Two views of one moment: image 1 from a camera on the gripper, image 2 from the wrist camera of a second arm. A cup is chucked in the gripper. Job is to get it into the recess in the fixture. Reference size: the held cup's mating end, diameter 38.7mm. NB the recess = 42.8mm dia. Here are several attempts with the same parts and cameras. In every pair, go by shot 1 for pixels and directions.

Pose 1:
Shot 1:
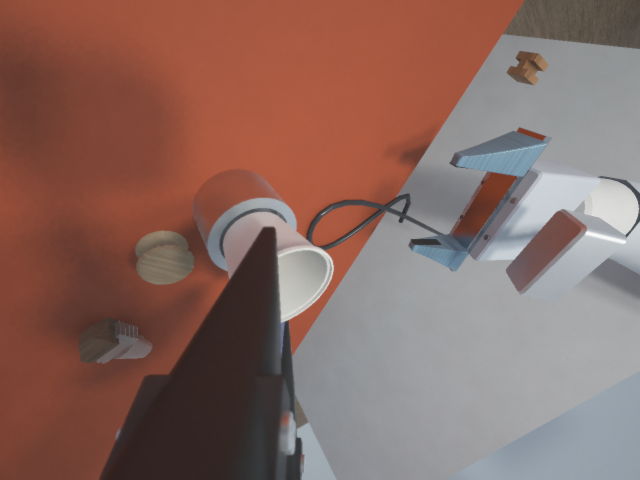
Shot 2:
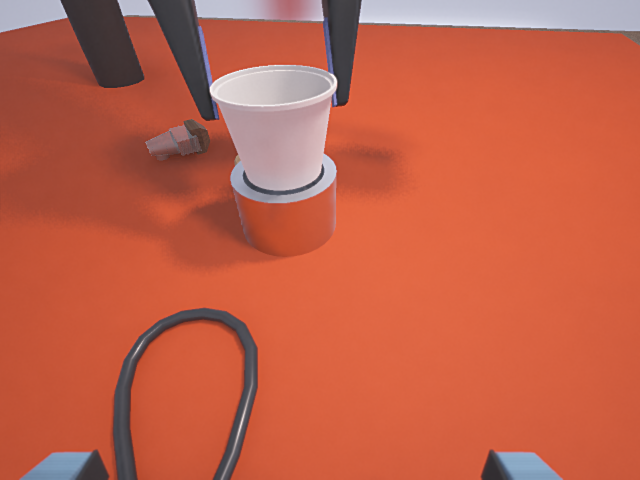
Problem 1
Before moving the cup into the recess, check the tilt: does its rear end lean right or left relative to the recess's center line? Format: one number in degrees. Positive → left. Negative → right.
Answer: 1
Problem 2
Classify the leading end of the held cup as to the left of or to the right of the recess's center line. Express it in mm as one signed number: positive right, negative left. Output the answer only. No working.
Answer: -0.1

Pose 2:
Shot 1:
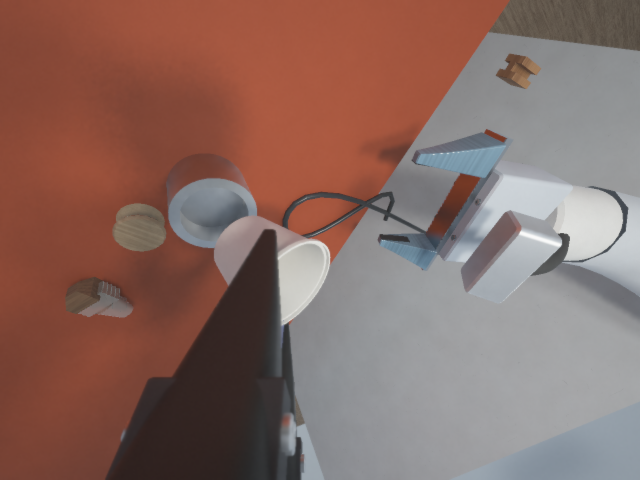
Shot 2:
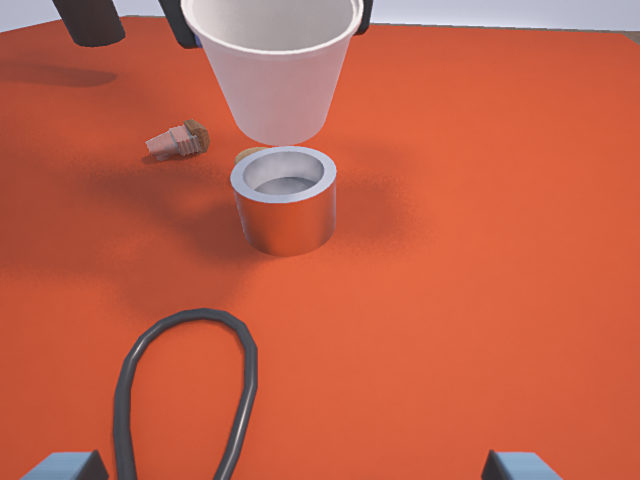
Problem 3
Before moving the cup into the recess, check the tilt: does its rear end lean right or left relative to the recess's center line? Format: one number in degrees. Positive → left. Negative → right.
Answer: -20
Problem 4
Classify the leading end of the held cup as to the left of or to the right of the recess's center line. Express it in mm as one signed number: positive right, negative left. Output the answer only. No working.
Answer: 11.6

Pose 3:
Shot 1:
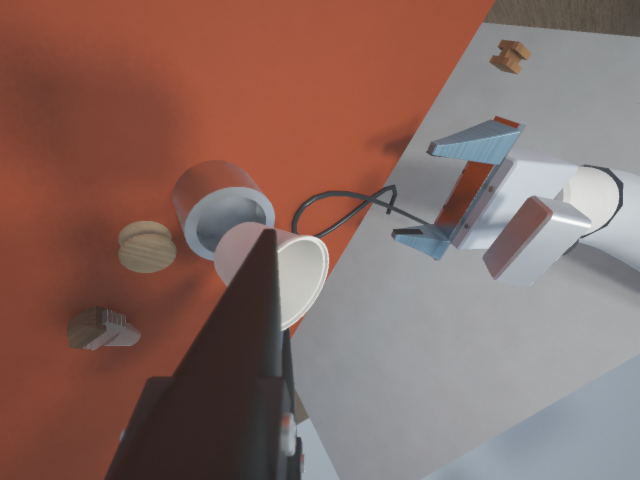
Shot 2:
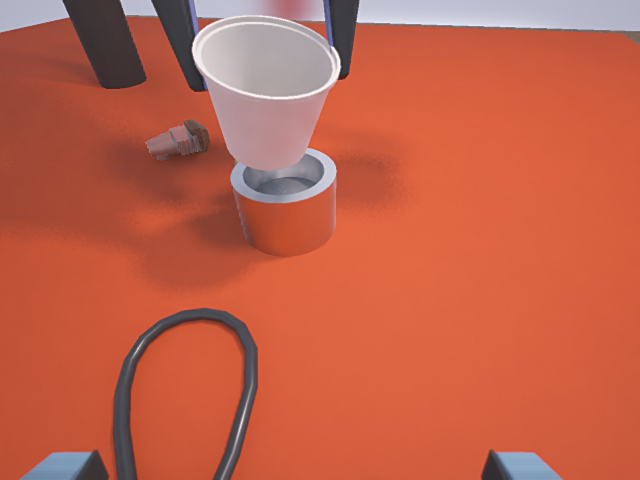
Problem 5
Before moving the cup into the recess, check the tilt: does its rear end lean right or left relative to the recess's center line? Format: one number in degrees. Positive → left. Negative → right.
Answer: -18

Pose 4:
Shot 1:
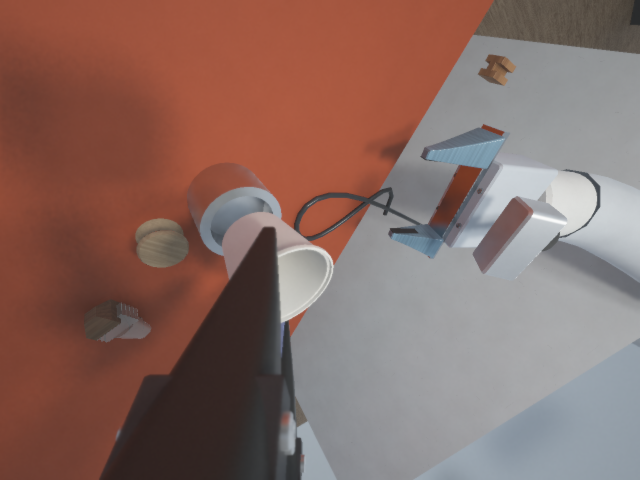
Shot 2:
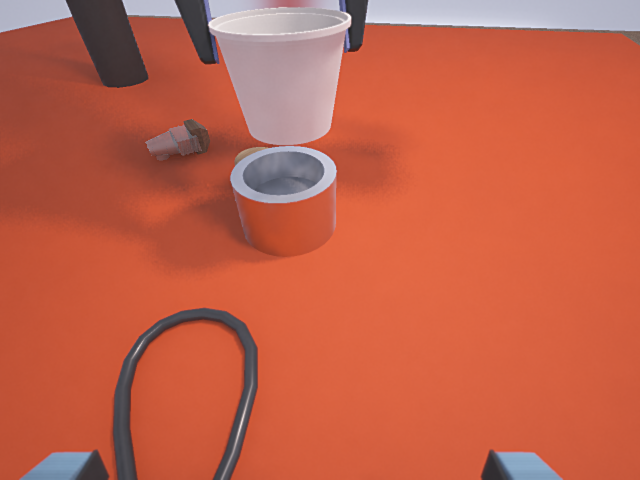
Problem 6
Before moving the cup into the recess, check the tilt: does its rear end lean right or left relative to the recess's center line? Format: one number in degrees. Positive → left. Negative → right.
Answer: 0

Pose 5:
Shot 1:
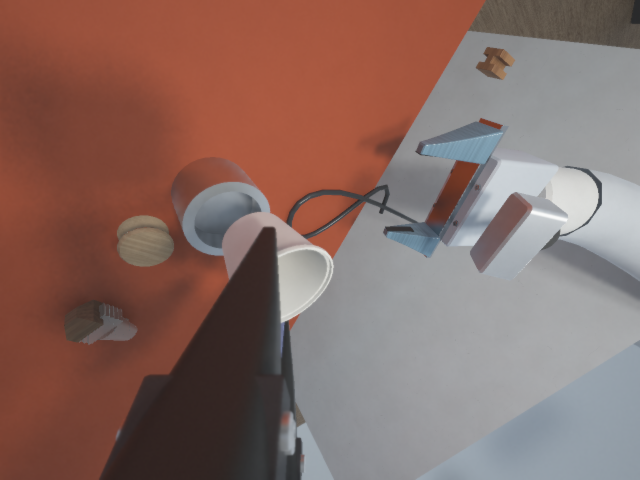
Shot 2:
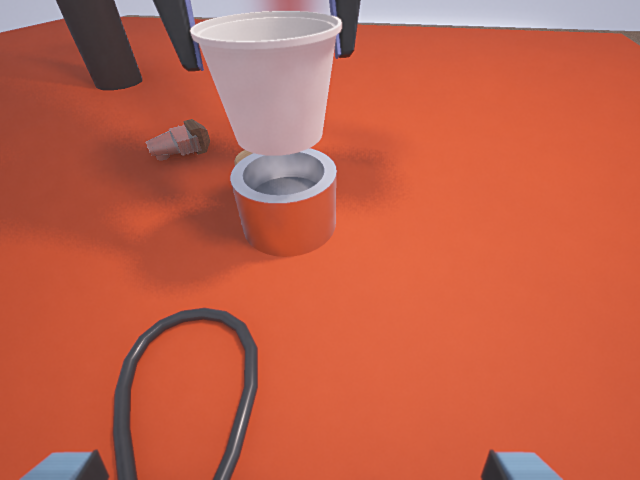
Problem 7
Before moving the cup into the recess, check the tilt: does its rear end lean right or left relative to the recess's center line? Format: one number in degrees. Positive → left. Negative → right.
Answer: 0
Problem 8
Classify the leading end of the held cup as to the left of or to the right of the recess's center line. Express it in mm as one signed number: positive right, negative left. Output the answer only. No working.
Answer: 7.0
